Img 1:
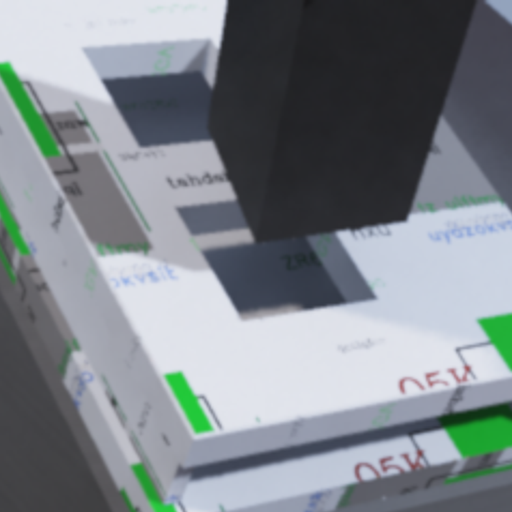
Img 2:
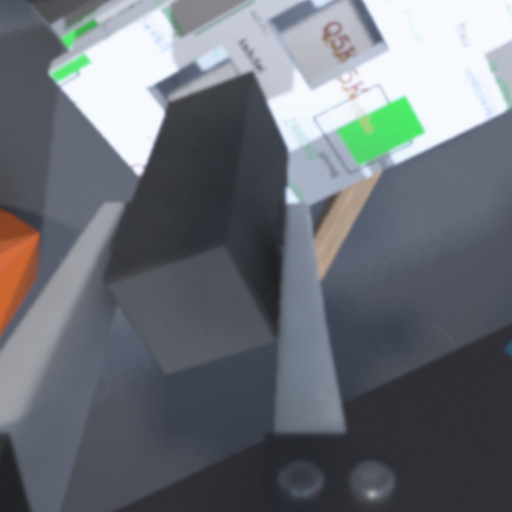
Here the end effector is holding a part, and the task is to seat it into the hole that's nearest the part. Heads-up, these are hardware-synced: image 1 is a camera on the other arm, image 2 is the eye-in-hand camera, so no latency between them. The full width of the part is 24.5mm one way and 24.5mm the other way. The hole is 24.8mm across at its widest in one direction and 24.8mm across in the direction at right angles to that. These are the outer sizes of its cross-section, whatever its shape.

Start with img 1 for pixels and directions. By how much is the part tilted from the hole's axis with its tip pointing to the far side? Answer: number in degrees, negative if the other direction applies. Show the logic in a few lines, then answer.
Tip at (305, 178)
30 mm back along its center line: (342, 14)
If it were straight, that would be at (370, 10)
The difference has a component of 12.3 px to the near side
At about 4.08 px/mm, that's 12.3 / 4.08 = 3.0 mm
Its back end leans asin(3.0 / 30) = 6° that way, so its tip points to the far side
Answer: 6
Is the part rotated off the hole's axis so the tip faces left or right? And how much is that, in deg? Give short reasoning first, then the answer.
Tip at (305, 178)
30 mm back along its center line: (342, 14)
If it were straight, that would be at (370, 10)
The difference has a component of 23.9 px left
At about 7.29 px/mm, that's 23.9 / 7.29 = 3.3 mm
Its back end leans asin(3.3 / 30) = 6° that way, so its tip points right
Answer: 6° right
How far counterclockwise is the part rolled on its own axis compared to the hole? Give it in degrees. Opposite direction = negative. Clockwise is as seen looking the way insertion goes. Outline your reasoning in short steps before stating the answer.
Across its tip, its midline runs from (235, 187) to (373, 169)
Matched to the hole, that would run from (238, 195) to (369, 163)
So it's rolled about 8° clockwise
Answer: -8
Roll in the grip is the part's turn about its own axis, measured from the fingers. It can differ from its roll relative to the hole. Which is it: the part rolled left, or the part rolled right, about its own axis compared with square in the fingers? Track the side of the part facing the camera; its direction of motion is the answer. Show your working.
Across its tip, its midline runs from (235, 187) to (373, 169)
Square in the fingers, that would run from (231, 167) to (378, 189)
So it's rolled about 22° right
Answer: Right
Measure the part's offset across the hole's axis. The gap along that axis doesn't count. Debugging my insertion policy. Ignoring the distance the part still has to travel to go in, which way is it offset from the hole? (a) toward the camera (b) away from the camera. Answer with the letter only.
b
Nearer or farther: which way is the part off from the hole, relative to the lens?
Farther
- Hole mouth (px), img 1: (276, 253)
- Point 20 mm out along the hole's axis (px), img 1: (315, 152)
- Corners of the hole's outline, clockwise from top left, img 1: (174, 207), (308, 190), (378, 299), (241, 321)
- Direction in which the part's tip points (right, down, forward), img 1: [-0.13, 0.49, 0.86]
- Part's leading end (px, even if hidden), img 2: (229, 124)
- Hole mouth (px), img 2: (208, 101)
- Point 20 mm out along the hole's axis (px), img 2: (206, 140)
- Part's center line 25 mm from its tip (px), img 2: (221, 167)
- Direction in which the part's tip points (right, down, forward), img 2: [0.00, -0.53, 0.85]
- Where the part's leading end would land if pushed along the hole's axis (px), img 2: (229, 104)
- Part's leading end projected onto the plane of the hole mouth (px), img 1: (285, 230)
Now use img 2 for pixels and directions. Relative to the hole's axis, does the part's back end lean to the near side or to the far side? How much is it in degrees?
7° to the near side
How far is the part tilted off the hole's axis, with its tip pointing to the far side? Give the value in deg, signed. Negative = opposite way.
7
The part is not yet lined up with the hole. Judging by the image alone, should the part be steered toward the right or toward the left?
Toward the left
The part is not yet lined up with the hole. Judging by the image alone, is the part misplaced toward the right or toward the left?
Toward the right
